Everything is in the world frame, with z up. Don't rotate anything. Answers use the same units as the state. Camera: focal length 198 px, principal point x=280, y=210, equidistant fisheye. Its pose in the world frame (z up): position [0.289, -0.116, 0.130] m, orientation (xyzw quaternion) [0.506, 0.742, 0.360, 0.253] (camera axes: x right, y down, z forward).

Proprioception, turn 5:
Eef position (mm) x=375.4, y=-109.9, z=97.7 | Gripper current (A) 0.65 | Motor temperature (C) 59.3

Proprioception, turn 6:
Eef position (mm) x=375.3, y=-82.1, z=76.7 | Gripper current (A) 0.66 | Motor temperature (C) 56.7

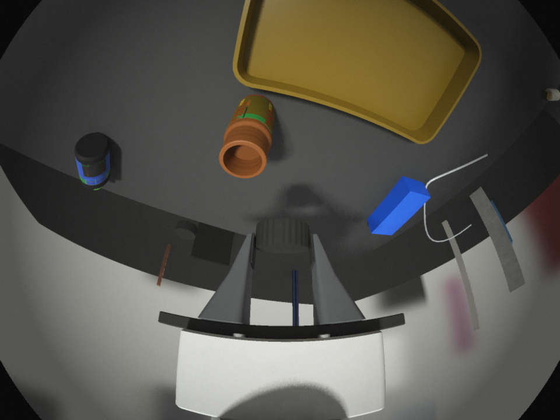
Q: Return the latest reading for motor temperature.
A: 56.7 C
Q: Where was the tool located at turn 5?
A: x=375.4, y=-109.9, z=97.7
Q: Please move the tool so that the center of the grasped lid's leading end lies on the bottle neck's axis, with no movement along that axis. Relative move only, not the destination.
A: x=-26.0, y=-30.5, z=0.0
